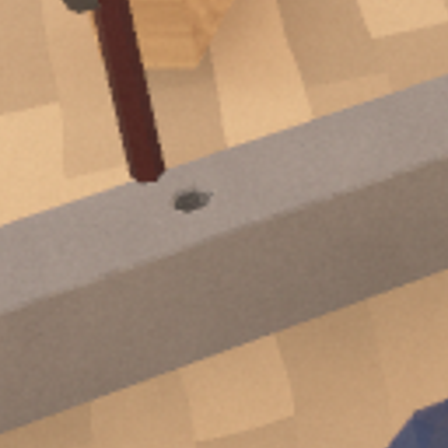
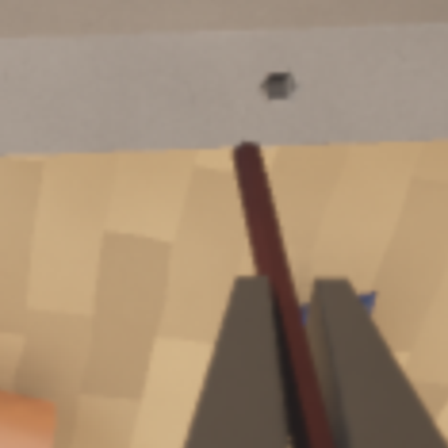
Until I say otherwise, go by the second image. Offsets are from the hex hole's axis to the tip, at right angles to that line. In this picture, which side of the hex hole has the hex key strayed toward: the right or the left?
It has strayed toward the left.
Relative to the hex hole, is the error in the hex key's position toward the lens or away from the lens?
Away from the lens
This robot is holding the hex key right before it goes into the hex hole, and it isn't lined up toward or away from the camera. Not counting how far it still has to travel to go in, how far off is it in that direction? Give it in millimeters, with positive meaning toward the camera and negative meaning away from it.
-3 mm
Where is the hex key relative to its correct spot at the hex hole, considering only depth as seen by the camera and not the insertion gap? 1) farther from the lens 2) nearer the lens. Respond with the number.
1
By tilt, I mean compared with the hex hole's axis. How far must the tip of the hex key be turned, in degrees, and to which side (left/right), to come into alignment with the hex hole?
3 degrees, right
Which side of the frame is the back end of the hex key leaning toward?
Right
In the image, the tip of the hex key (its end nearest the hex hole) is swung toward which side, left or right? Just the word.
left
